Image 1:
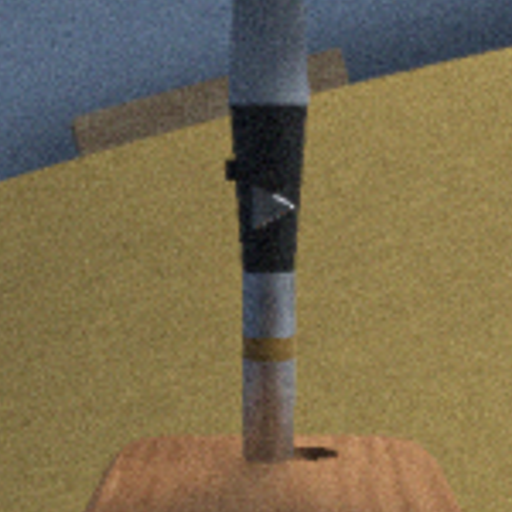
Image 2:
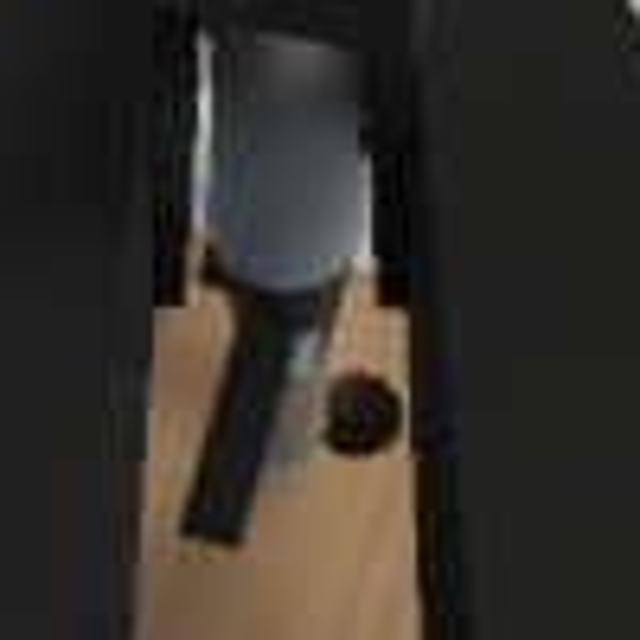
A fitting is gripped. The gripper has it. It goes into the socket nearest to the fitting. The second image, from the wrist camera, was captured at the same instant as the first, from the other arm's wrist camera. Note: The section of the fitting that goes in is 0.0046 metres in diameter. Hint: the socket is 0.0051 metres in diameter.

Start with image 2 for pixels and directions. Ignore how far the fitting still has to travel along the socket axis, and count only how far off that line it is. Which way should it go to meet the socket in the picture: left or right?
Right
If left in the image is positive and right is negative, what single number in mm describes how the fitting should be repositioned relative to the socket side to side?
-4 mm
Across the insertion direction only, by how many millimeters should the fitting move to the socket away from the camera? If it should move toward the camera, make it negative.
+1 mm
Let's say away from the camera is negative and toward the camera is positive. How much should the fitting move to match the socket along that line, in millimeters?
-1 mm
